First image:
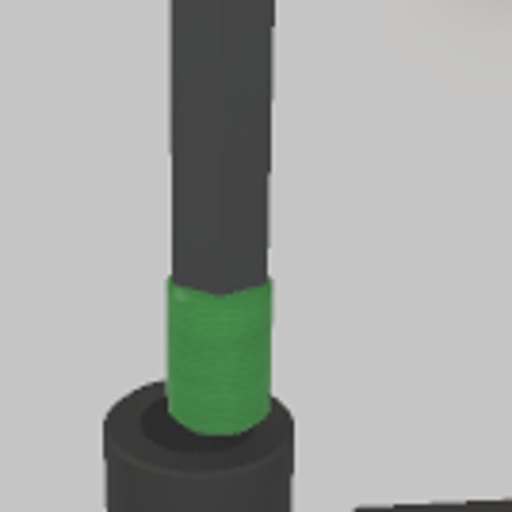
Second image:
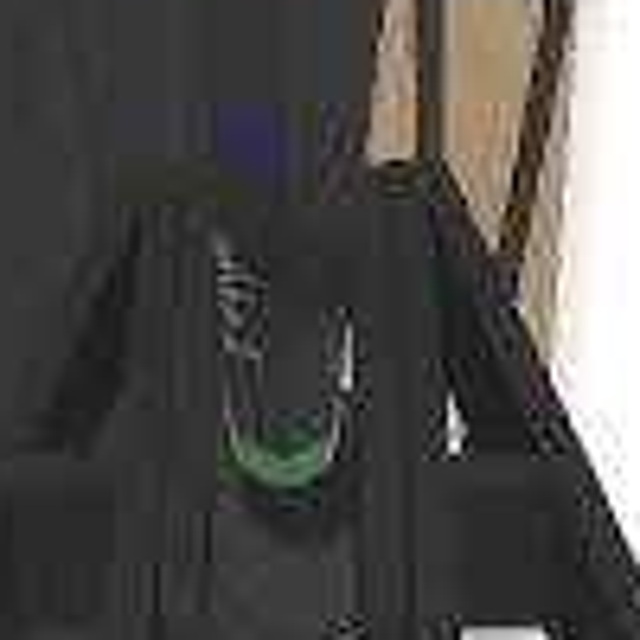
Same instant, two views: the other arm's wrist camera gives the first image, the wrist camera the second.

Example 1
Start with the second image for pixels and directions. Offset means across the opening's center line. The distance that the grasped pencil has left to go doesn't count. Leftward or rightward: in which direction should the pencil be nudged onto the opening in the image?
Rightward
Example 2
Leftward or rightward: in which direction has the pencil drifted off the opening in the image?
Leftward
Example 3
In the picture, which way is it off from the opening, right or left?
left
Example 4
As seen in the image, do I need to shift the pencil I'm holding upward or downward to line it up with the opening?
downward
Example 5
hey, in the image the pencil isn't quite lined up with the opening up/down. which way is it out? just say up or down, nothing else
up
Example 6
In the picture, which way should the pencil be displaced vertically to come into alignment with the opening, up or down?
Down
